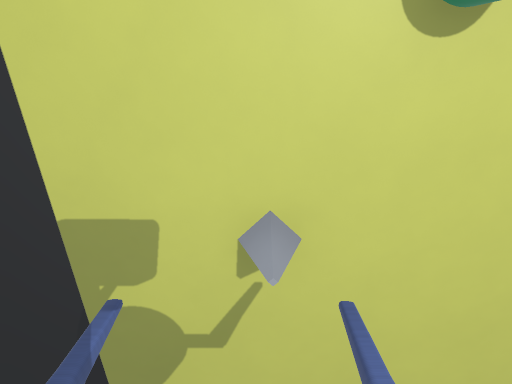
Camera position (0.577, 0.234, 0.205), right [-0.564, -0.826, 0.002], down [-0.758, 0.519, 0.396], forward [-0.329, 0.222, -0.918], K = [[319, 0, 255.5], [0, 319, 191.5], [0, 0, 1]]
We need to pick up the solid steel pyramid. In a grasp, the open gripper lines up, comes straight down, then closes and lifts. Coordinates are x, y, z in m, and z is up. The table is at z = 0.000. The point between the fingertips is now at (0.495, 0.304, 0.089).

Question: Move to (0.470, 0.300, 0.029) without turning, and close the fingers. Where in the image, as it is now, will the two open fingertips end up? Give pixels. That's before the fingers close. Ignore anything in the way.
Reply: (188, 260) and (340, 261)

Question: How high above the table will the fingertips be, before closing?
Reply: 0.029 m

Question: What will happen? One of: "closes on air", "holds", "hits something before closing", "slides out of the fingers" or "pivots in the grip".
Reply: slides out of the fingers
